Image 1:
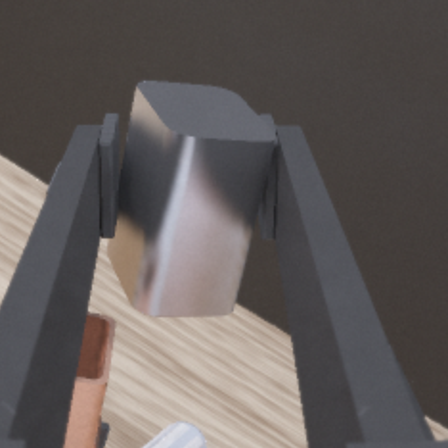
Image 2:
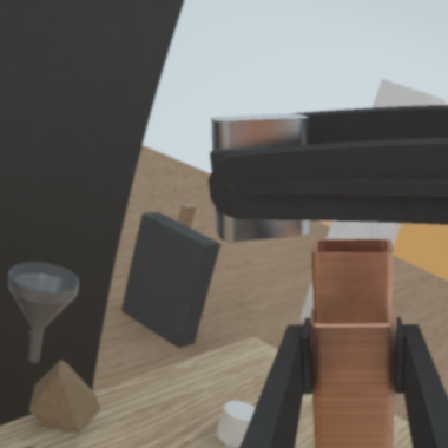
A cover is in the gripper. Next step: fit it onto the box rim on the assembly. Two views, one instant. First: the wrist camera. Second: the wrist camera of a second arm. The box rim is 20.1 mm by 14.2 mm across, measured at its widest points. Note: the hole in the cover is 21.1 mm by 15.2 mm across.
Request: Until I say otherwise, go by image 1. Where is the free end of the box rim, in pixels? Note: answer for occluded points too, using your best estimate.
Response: x=66, y=341
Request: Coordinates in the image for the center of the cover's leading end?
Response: x=168, y=279
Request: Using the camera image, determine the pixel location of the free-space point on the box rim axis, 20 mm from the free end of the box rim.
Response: x=89, y=223
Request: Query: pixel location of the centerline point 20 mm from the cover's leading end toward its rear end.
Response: x=190, y=175
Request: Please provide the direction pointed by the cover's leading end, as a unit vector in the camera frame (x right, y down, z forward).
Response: [-0.19, 0.92, 0.34]
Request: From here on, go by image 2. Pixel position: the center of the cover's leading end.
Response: x=261, y=231
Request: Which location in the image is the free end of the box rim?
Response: x=352, y=245
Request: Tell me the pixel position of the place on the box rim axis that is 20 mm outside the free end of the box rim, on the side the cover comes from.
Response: x=352, y=167
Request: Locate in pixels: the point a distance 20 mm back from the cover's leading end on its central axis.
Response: x=259, y=160
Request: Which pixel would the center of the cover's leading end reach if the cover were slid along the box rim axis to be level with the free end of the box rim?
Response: x=261, y=233
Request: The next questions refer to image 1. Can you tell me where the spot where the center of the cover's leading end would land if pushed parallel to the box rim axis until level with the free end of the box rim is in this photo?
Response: x=167, y=282
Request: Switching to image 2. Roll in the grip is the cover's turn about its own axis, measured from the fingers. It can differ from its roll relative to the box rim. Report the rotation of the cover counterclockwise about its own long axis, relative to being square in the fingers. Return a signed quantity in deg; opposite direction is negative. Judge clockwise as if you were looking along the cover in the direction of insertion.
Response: +18
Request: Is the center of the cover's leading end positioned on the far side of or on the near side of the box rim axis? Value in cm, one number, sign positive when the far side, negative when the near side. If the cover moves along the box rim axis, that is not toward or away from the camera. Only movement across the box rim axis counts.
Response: +1.70
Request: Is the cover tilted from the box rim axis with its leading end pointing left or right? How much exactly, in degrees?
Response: 1° left
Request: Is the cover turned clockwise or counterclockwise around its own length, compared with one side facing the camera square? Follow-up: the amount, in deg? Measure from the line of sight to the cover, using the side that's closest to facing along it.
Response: 10° counterclockwise
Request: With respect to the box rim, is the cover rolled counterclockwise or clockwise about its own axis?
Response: counterclockwise
